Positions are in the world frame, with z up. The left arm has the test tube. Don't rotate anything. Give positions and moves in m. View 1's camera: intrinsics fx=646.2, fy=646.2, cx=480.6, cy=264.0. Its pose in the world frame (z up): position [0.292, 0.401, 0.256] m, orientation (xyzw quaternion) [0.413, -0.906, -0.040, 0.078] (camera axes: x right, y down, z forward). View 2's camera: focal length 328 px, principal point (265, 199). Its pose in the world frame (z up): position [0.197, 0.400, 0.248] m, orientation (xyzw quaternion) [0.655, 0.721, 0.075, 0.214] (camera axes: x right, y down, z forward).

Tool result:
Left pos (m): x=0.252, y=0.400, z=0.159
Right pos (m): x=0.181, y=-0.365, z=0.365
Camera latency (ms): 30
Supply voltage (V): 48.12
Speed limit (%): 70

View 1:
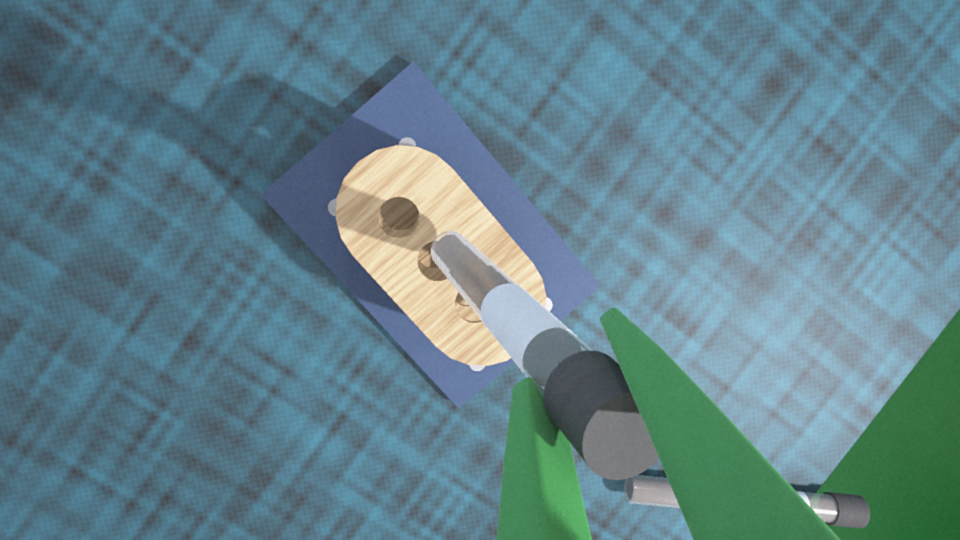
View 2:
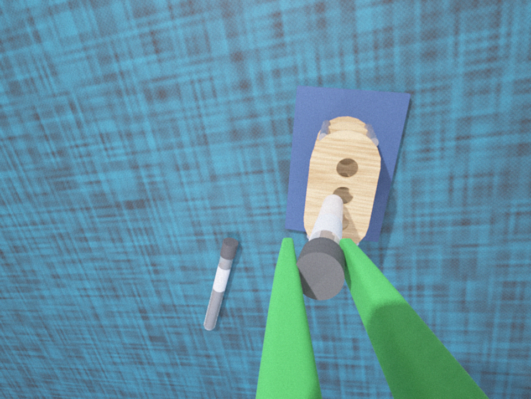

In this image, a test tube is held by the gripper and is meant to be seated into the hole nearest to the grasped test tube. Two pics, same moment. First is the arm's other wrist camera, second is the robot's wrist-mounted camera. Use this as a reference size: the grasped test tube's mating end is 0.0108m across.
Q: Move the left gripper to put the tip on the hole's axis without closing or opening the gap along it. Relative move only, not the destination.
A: x=-0.002, y=0.005, z=0.000
